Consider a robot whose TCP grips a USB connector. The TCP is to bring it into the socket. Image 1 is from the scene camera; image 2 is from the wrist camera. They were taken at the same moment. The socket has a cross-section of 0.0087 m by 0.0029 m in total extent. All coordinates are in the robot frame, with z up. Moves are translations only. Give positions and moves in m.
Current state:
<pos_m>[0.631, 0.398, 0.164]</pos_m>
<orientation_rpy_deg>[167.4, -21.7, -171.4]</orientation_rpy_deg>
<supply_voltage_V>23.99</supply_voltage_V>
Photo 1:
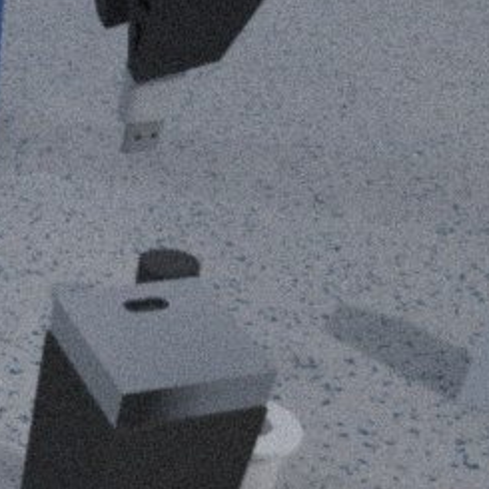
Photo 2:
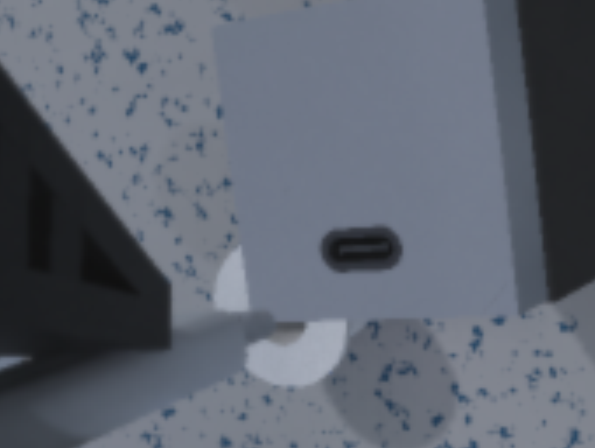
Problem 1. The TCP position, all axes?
[0.631, 0.398, 0.164]
